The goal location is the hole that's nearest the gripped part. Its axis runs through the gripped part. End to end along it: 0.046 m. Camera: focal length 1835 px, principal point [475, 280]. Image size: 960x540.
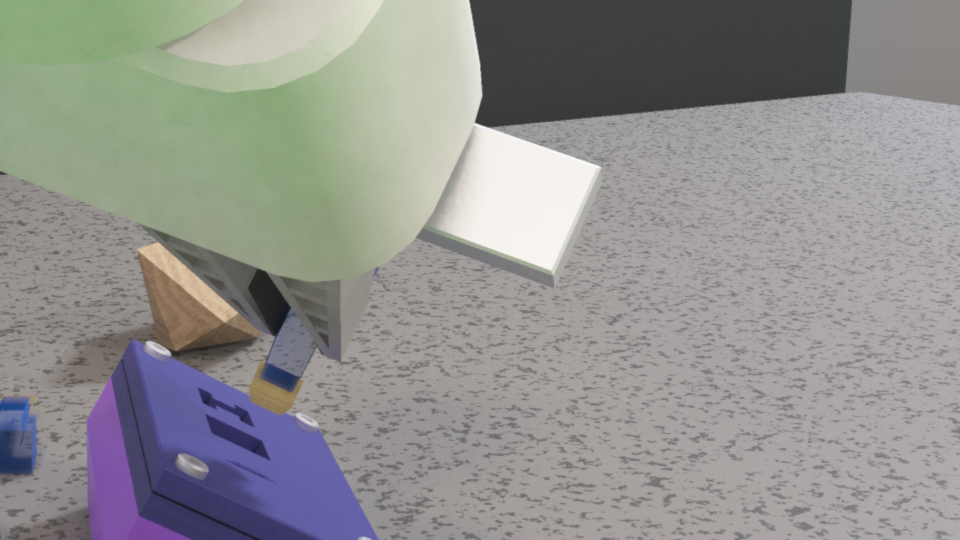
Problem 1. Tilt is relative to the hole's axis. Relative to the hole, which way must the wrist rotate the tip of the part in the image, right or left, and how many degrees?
Left, 5 degrees
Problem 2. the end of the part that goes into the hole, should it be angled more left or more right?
left
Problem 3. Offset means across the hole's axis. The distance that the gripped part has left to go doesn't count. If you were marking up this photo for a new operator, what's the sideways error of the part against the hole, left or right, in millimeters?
Left, 3.4 mm
